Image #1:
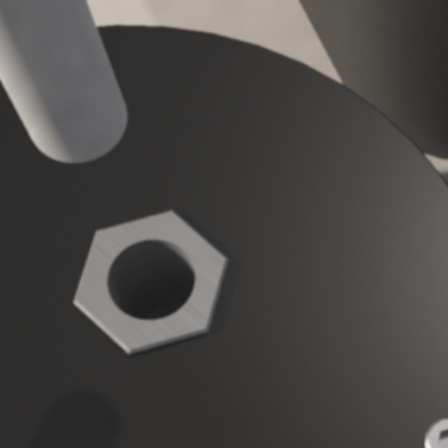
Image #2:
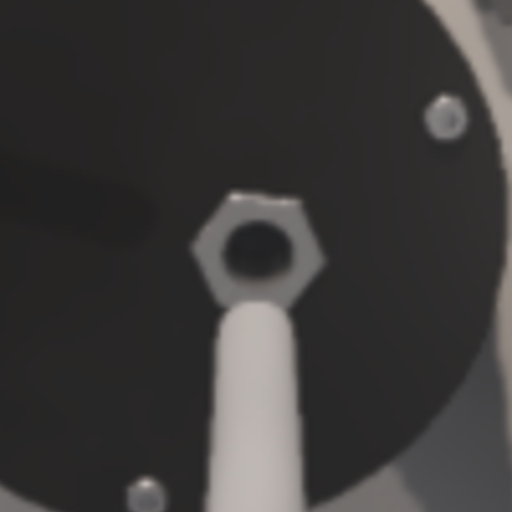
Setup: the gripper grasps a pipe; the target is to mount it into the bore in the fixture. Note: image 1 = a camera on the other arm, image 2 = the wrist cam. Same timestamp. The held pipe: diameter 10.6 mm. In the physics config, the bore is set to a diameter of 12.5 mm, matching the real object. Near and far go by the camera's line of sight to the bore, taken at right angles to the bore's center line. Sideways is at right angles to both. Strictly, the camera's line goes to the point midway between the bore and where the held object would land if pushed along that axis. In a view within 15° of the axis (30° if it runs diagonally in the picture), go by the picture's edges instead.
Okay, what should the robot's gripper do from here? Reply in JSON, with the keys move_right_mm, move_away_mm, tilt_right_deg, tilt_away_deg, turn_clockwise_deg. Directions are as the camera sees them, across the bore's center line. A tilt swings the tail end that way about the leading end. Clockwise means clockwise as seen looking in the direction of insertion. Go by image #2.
{"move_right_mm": 0.4, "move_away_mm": 0.0, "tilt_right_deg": 0, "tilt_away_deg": 0, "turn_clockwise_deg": 0}
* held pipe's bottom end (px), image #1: (77, 118)
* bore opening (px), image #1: (151, 279)
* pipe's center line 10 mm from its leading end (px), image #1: (53, 64)
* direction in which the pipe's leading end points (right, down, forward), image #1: [-0.01, 0.27, 0.96]
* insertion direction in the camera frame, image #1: [-0.01, 0.27, 0.96]
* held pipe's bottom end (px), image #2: (255, 336)
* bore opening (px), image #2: (258, 255)
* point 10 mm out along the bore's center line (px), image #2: (258, 272)
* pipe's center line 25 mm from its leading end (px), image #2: (255, 398)
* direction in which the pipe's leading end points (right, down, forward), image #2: [0.00, -0.27, 0.96]
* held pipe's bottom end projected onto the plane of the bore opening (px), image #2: (255, 255)
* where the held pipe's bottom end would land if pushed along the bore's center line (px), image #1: (150, 281)
